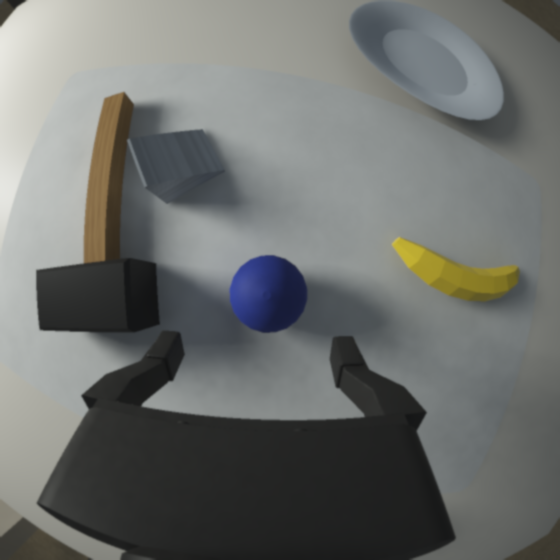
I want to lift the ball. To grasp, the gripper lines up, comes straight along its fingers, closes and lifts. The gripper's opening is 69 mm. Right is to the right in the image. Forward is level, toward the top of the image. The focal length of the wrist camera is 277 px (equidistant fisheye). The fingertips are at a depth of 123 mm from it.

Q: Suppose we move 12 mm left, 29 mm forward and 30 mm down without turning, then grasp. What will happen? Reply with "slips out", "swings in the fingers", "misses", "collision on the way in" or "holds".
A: slips out

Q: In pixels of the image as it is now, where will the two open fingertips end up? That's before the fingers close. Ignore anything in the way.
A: [180, 282] and [300, 285]

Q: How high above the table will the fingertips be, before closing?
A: 43 mm
